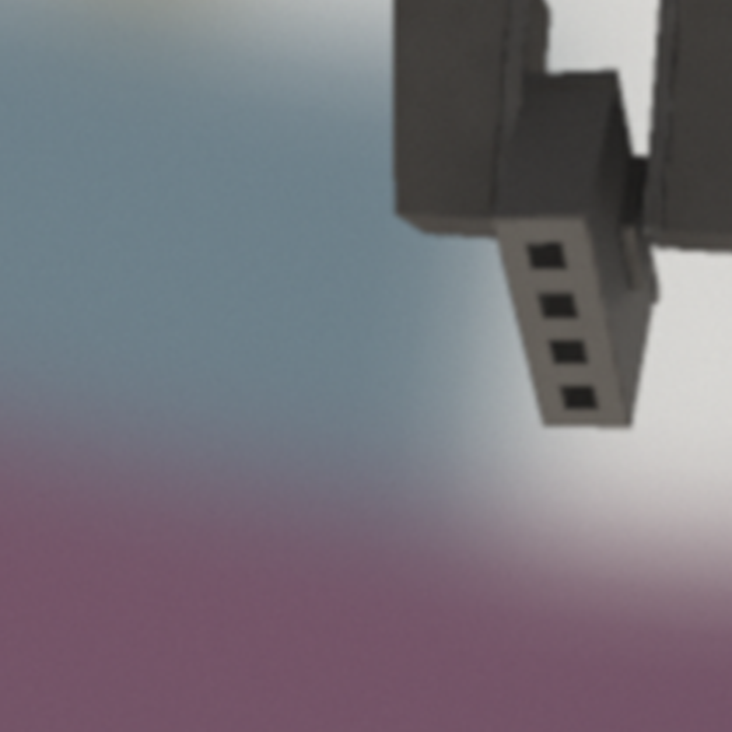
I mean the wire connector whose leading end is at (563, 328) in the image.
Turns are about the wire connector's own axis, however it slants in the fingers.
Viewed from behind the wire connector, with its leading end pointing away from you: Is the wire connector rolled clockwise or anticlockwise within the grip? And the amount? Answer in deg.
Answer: 8 degrees clockwise
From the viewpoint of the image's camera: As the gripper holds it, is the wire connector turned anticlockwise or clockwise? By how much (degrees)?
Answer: 8 degrees anticlockwise
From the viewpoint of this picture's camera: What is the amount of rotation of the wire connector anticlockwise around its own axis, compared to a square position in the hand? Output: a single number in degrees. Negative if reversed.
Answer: 8
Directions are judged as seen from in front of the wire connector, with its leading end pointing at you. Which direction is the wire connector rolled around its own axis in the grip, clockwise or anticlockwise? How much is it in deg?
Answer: 8 degrees anticlockwise
